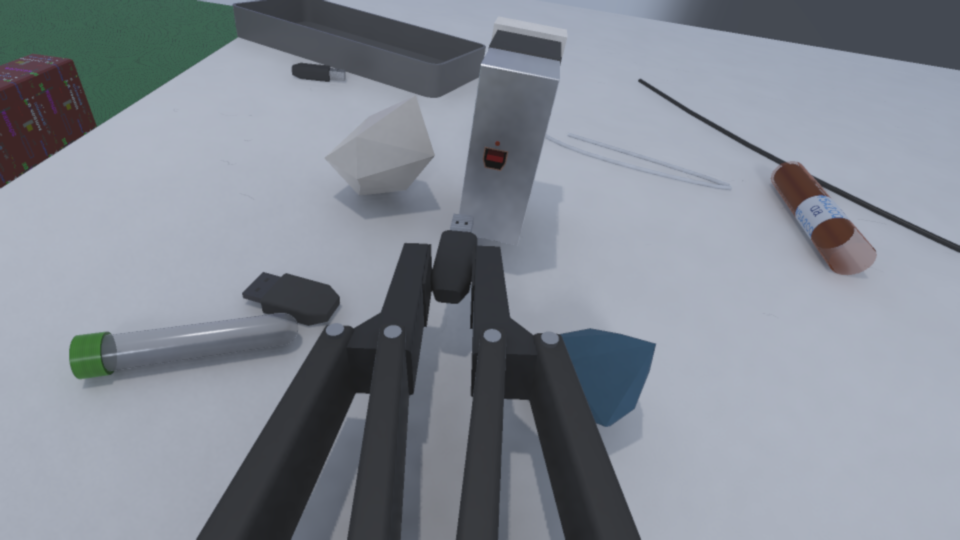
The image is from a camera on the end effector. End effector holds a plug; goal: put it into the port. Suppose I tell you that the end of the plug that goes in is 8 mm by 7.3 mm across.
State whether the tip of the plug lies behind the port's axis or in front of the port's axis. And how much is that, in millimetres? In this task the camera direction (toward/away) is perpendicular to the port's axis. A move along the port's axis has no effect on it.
22.6 mm behind

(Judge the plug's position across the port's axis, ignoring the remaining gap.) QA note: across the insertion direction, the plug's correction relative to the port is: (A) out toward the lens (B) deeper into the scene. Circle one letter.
A
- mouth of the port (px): [494, 159]

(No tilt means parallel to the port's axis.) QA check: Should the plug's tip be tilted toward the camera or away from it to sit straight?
The tip should be tilted 6° away from the camera.
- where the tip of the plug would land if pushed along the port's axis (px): [469, 203]

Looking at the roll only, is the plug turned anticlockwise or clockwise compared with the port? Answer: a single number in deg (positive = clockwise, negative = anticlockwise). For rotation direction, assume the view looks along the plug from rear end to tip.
-6

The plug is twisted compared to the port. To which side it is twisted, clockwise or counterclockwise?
Counterclockwise
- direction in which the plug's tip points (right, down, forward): [0.12, -0.69, 0.71]

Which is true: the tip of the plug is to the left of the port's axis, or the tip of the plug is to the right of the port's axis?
left
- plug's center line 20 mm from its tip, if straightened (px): [454, 249]

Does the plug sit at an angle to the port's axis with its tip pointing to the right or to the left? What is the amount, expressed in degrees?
3 deg left

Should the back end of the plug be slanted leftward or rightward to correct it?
It should be slanted leftward.
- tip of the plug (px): [463, 221]
